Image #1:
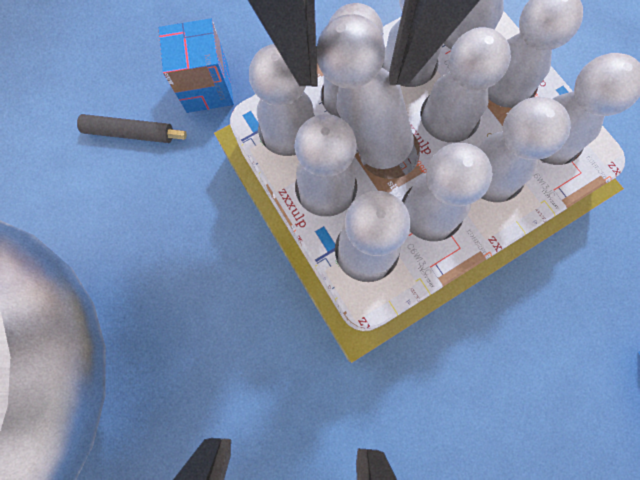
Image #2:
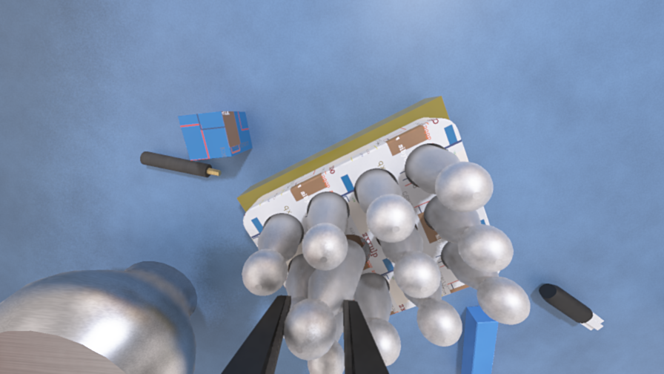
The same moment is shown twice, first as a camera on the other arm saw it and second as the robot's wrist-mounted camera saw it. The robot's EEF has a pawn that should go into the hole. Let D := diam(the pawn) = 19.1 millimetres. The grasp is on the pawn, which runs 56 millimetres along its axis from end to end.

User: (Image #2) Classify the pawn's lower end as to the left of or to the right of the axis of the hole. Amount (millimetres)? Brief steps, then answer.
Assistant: Leading end at [347, 255], hole at [350, 252]
Gap along the axis ≈ 4.0 mm
Pushed straight in, it lands at [347, 251]
Its miss has a component of 3.1 px to the left
Scale that way ≈ 1.87 px/mm
Offset = 3.1 / 1.87 = 1.7 mm
So: Left, 1.7 mm

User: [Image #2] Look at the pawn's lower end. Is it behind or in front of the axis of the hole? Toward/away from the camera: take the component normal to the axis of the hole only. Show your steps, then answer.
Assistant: Image #2: leading end at [347, 255], hole at [350, 252]
Image #1: leading end at [385, 144], hole at [389, 150]
Let g be the gap along the axis, d the offset away from image #2's camera, and s the offset to the right in image #2
s ≈ -1.7 mm
In image #2 it looks 1.6 mm out along the axis: 0.55 g + 0.83 d + 0.01 s = 1.6
In image #1 it looks 1.6 mm out along the axis: 0.45 g - 0.79 d + 0.41 s = 1.6
Solving: g = 3.9 mm, d = -0.7 mm
So: In front

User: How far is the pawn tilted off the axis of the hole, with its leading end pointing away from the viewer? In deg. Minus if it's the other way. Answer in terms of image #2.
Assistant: +6

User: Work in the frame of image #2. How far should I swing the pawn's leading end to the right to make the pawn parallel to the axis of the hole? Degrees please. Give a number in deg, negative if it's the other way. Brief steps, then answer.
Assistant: Leading end at [347, 255]
50 mm back along its center line: [307, 332]
If it were straight, that would be at [354, 349]
The difference has a component of 45.0 px to the left
At about 3.16 px/mm, that's 45.0 / 3.16 = 14.2 mm
Its rear end leans asin(14.2 / 50) = 16° that way, so its leading end points to the right
So: -16
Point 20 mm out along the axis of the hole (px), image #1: [398, 122]
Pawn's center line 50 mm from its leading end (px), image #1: [348, 46]
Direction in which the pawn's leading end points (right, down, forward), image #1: [0.31, 0.30, 0.90]
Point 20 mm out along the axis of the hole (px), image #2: [352, 277]
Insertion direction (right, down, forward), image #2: [0.02, -0.30, 0.95]
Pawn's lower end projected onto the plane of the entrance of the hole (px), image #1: [384, 149]

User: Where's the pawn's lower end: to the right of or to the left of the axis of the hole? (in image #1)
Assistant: Left
